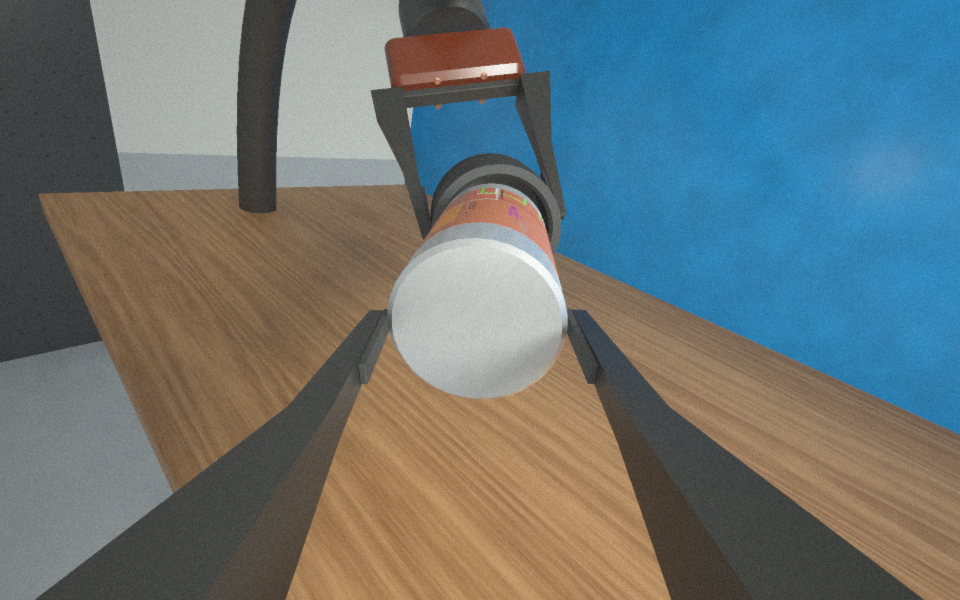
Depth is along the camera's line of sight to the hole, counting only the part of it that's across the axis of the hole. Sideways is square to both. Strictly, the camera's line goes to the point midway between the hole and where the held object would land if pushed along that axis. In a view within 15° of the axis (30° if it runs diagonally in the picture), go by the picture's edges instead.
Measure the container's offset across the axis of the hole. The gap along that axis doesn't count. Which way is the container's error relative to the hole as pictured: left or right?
Left
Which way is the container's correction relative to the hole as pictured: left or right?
Right
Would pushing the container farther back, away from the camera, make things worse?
No
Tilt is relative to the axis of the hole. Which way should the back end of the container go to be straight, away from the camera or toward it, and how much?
Away from the camera, 4 degrees.
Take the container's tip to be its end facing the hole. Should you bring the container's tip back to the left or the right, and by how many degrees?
The left, 8°
